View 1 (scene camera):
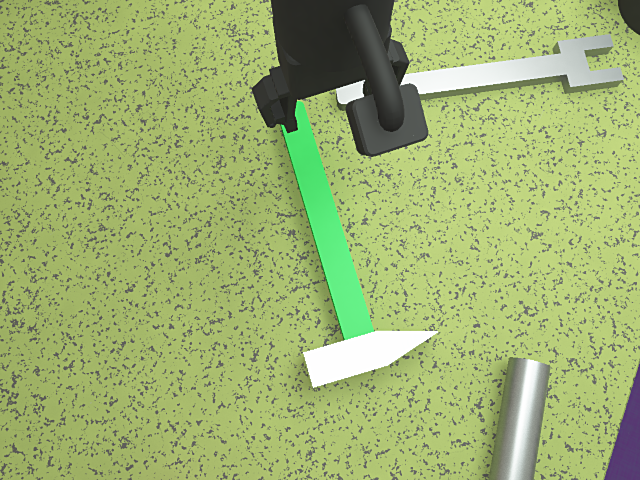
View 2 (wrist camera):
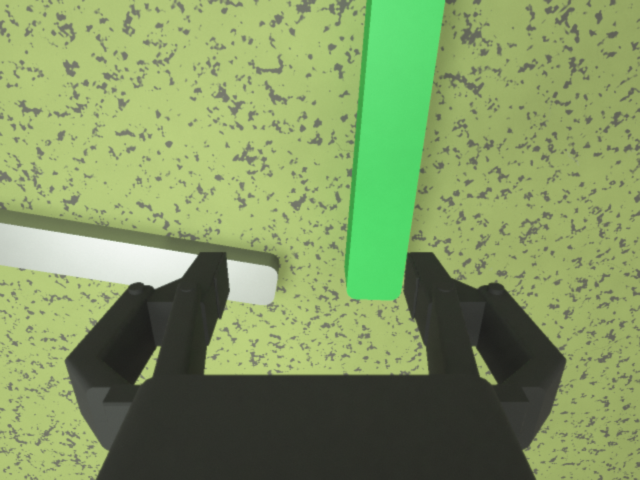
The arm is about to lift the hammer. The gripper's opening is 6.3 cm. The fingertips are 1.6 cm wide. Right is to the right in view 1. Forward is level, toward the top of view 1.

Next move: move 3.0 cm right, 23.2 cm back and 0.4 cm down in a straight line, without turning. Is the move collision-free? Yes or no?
Yes
